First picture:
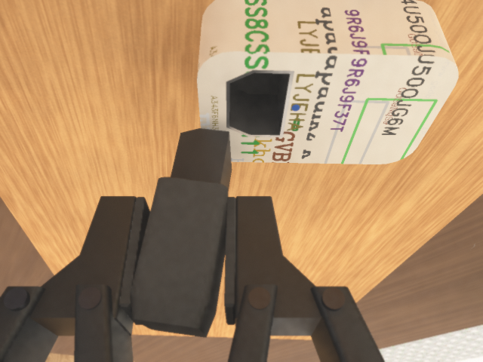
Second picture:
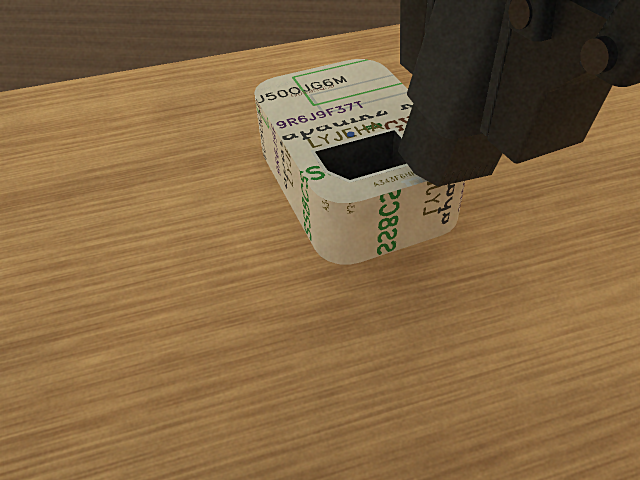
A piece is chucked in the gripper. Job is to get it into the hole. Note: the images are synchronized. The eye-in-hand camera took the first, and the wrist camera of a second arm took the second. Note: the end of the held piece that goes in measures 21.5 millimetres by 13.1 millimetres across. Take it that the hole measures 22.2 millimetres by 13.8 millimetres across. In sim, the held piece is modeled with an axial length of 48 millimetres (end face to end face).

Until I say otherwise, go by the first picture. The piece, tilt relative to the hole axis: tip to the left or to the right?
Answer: Right
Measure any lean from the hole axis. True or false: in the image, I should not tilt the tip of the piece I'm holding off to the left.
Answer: False
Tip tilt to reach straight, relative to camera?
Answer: 8.2° away from the camera.
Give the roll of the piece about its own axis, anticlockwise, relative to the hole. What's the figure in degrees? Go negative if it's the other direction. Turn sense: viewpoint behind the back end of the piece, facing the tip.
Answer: 1.7
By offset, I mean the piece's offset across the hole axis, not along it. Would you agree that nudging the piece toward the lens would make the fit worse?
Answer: No
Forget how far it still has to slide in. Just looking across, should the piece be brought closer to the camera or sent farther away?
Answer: closer
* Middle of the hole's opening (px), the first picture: [257, 106]
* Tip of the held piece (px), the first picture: [207, 149]
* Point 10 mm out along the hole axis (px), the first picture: [258, 137]
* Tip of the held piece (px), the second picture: [449, 162]
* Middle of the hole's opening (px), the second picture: [366, 155]
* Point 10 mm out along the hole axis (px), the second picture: [367, 120]
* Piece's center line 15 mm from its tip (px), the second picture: [472, 109]
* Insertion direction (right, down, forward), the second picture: [0.04, 0.70, 0.71]
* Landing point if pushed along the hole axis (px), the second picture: [448, 169]
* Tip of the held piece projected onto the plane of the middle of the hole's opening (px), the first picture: [207, 143]
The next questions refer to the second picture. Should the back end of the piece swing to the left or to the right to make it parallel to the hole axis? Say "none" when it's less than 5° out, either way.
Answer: Left
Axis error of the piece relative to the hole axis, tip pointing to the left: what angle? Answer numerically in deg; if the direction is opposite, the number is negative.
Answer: 10.8
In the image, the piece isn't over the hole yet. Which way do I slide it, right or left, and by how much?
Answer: Left, 20 mm
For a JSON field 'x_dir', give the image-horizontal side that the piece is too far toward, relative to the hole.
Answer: right
